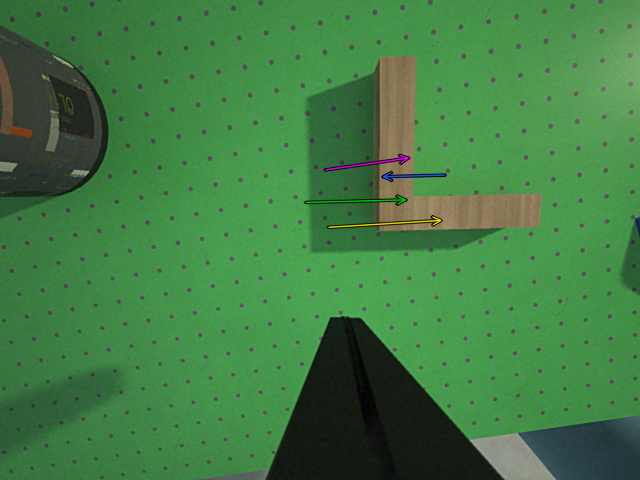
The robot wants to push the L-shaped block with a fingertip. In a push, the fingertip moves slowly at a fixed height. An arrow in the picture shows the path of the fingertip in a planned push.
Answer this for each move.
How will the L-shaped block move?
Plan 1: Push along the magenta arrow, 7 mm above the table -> It slides, and turns clockwise by about 5° (seen from above).
